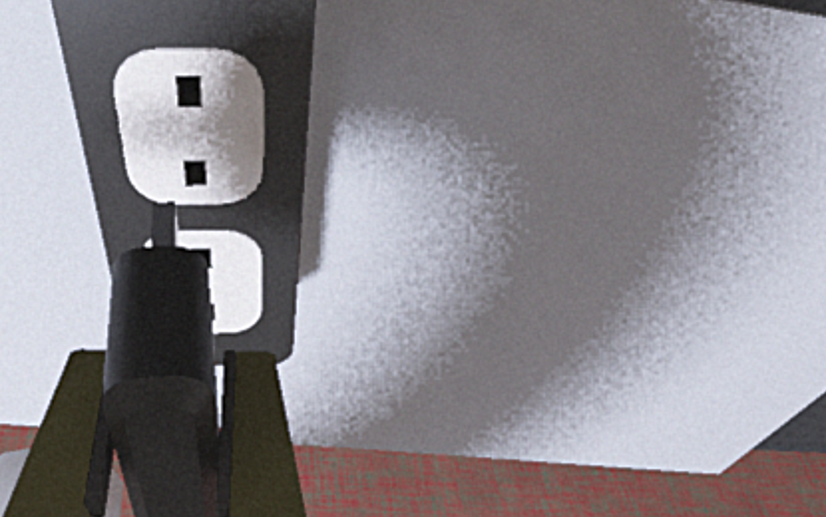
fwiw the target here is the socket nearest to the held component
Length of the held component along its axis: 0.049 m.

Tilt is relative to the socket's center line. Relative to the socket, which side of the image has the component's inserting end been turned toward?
Left
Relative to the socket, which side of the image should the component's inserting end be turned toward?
Right
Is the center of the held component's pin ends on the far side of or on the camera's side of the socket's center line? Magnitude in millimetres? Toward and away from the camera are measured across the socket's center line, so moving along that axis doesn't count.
0.3 mm to the camera's side
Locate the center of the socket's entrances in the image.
[192, 134]
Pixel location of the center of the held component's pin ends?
[170, 257]
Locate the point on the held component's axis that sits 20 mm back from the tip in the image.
[170, 335]
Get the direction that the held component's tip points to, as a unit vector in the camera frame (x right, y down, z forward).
[-0.08, -0.76, 0.65]
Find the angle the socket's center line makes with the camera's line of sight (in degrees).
34
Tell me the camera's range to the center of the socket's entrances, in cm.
17.3 cm
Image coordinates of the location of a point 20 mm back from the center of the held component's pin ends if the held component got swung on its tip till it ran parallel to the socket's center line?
[163, 335]
